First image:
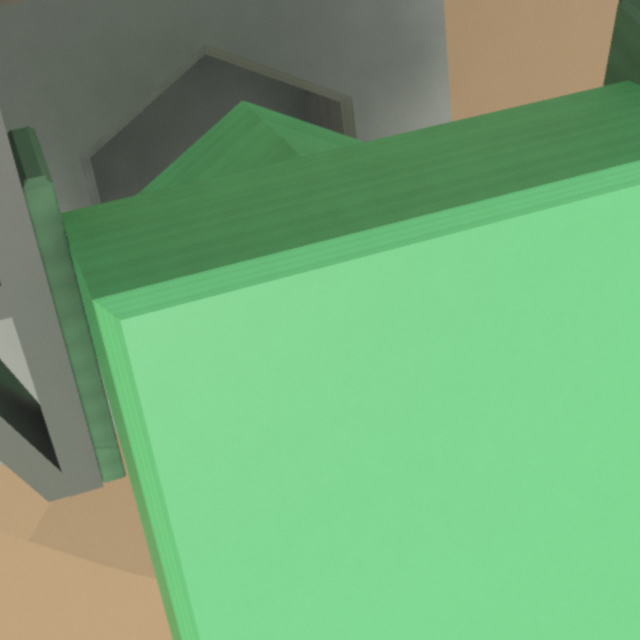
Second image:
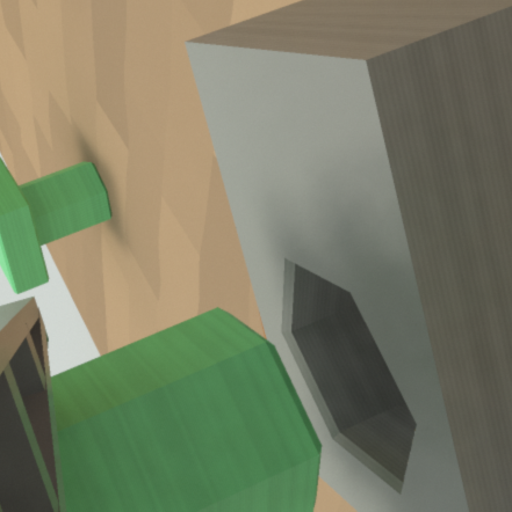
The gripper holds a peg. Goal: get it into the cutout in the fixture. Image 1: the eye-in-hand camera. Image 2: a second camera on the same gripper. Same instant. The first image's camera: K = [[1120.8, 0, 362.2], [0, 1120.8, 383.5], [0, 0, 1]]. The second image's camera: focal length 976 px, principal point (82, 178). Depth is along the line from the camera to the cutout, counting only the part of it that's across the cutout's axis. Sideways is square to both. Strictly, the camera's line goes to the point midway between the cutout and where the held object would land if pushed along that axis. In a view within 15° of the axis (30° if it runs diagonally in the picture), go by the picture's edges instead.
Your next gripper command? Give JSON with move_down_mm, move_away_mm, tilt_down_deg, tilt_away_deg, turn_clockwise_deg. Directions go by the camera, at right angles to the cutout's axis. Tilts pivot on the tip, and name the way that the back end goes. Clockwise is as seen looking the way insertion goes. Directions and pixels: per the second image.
{"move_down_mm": 0.0, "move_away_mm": -0.2, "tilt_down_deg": 0, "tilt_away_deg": 0, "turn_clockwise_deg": 0}
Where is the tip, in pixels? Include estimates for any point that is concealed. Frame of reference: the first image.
(262, 237)
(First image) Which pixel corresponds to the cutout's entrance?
(233, 202)
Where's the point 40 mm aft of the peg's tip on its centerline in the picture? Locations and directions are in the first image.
(427, 443)
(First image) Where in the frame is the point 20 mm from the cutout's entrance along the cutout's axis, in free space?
(291, 274)
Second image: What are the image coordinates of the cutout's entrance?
(340, 372)
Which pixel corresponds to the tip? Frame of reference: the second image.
(272, 403)
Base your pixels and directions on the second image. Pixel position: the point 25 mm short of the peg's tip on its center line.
(93, 483)
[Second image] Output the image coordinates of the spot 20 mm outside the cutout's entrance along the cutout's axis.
(203, 433)
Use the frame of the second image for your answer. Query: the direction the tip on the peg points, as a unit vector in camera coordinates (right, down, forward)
[0.92, -0.34, 0.20]
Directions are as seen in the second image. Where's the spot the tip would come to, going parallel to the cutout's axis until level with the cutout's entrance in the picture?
(340, 372)
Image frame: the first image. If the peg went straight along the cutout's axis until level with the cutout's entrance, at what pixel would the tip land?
(235, 203)
